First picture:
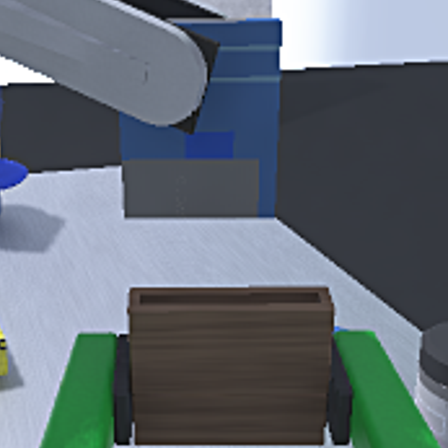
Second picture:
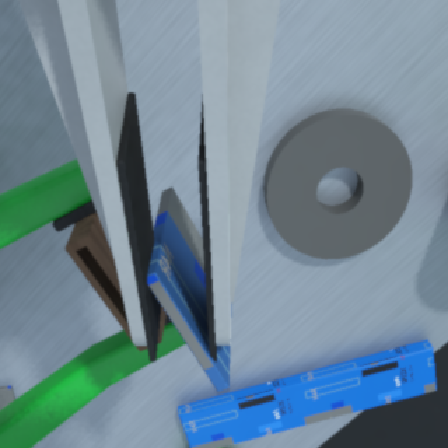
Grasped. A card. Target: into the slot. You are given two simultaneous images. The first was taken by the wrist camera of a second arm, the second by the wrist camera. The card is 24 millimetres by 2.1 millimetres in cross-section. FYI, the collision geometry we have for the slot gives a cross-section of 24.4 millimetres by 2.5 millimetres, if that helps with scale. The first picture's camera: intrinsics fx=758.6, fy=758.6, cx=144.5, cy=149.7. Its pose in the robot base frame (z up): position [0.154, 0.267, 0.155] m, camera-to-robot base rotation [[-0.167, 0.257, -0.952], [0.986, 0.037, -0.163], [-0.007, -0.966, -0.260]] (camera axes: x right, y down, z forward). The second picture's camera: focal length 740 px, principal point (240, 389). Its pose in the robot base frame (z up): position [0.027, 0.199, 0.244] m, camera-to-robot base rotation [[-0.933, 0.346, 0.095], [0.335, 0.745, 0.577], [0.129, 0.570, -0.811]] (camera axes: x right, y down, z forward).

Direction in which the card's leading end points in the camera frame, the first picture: [0.03, 0.92, 0.39]

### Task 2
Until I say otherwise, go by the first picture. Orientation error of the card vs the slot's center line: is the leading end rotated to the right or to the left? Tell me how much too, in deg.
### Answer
0°
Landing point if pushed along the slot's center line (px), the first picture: (198, 223)
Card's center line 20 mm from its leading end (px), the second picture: (192, 296)

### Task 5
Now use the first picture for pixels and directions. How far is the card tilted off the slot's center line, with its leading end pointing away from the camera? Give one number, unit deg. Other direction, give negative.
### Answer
0

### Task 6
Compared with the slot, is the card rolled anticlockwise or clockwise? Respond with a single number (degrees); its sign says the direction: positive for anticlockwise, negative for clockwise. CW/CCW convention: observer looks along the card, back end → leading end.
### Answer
-1
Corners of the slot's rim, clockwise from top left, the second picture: (75, 251), (86, 245), (152, 339), (142, 343)
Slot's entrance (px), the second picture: (115, 297)

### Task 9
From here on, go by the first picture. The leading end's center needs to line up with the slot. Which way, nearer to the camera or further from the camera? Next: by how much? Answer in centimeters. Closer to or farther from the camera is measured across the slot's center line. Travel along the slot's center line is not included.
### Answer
2.11 cm nearer

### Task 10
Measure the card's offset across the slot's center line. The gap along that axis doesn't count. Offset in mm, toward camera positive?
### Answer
-21.1 mm

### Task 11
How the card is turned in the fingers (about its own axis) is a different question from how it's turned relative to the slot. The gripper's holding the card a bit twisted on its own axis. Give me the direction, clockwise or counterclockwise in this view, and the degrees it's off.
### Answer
Counterclockwise, 26°

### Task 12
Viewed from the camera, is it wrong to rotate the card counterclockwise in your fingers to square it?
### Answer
Yes
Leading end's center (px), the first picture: (198, 216)
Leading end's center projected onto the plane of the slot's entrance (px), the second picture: (199, 239)
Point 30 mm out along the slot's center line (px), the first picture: (232, 88)
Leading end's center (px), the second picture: (198, 242)
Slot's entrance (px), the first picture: (229, 298)
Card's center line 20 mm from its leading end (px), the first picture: (198, 99)

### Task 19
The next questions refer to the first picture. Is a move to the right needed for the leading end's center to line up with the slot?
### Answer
Yes

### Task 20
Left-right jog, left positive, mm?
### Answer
-4.6 mm
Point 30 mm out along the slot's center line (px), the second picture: (90, 387)

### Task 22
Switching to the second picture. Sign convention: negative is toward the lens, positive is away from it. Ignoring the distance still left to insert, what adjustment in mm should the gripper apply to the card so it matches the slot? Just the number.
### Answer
16.6

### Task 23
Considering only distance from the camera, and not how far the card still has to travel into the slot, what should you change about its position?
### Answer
Move it farther from the camera
